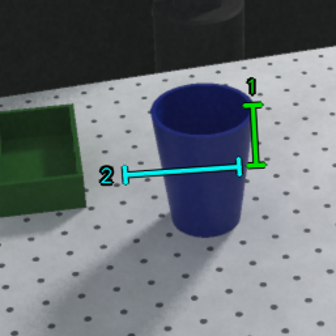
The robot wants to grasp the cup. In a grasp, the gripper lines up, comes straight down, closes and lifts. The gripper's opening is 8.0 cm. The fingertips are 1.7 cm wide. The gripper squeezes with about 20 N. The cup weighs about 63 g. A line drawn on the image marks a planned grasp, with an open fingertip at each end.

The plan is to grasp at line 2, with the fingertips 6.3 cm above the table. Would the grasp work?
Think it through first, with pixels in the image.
Open fingertips: (125, 174) and (239, 166)
Way in: a finger hits the cup at (240, 124).
Answer: No.
